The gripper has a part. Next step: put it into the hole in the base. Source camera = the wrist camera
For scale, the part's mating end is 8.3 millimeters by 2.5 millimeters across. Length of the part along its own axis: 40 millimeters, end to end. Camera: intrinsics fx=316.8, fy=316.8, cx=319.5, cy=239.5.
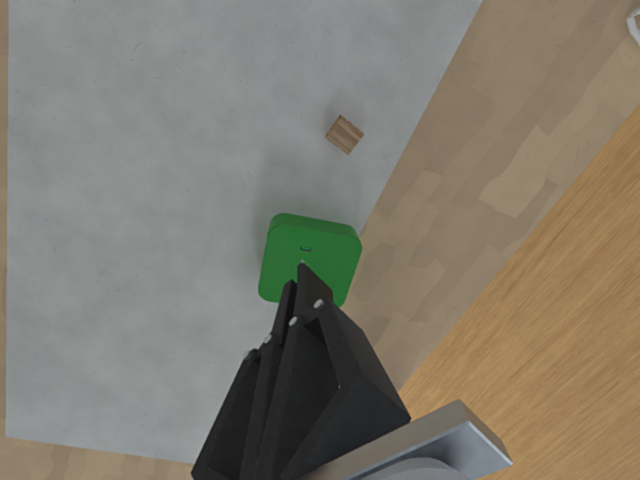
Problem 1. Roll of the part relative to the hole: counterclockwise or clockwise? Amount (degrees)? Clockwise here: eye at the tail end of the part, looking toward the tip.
Clockwise, 35°
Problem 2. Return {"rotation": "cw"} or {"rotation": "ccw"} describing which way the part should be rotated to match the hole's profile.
{"rotation": "ccw"}
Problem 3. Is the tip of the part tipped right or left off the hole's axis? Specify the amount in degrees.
Hard to tell from this view: somewhere between 19° left and 16° right. I'd look again from closer, or from another side.
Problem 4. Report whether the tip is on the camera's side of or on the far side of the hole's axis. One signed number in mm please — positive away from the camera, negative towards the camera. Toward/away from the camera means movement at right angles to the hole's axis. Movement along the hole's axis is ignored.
-3.8
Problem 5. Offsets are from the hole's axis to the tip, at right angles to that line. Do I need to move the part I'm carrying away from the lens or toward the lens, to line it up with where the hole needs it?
I need to move it away from the lens.
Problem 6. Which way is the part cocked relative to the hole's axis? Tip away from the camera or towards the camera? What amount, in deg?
Can't tell exactly from this view: somewhere between 12° towards and 29° away. A closer look or another angle would help.
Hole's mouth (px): (306, 249)
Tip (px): (305, 263)
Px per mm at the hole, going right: 1.3
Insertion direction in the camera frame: [-0.08, -0.45, 0.89]
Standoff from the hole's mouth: 27.5 mm
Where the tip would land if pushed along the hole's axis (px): (303, 244)
